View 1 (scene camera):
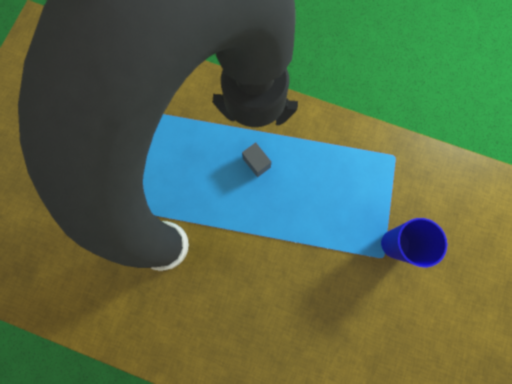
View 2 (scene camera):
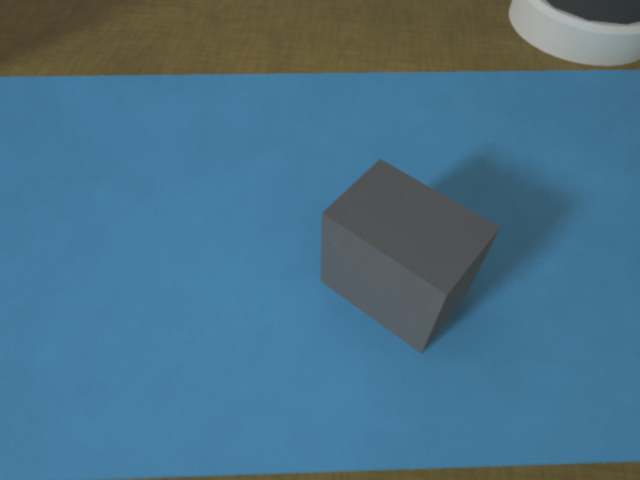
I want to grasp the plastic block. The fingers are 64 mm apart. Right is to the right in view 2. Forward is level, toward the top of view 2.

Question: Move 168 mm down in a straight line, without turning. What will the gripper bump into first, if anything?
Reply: The table
